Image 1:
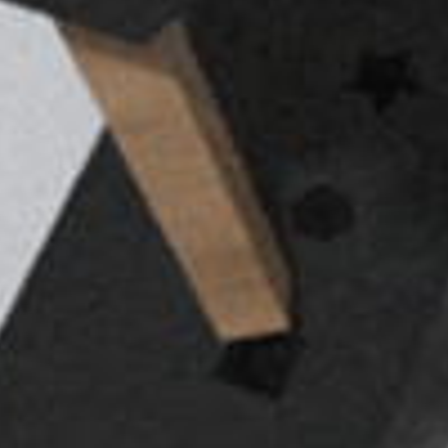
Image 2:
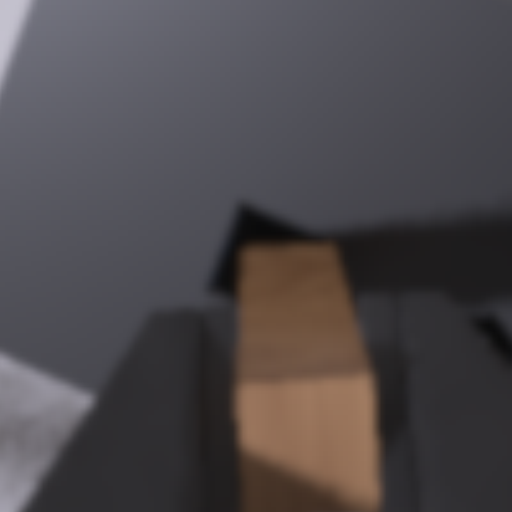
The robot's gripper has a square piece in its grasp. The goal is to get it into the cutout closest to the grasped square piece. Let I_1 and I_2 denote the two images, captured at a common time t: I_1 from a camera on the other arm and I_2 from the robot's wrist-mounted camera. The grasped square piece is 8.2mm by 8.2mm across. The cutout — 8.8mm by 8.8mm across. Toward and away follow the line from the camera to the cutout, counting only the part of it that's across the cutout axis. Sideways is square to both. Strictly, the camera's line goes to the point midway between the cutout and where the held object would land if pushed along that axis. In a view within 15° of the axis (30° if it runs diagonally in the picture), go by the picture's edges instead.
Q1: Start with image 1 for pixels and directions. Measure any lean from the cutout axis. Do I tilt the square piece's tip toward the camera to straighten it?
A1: No.
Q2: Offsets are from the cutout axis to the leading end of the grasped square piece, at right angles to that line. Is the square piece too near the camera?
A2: No
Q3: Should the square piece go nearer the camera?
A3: Yes
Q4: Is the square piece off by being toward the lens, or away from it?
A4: Away from the lens, 2.9 mm.
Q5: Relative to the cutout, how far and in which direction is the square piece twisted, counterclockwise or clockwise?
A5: It's twisted 25° counterclockwise.
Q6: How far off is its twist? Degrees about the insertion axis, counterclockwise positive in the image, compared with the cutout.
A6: +25
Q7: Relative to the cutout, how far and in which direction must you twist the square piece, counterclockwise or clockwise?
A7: Twist it 25° clockwise.
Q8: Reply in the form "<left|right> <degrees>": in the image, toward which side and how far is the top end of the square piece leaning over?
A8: left 5
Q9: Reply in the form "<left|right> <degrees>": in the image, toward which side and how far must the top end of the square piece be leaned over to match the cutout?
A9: right 5
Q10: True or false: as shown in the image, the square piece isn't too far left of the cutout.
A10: True
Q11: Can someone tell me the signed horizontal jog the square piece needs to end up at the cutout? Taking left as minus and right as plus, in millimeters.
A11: -1.6 mm
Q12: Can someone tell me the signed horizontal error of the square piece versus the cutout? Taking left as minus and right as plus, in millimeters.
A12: +1.6 mm
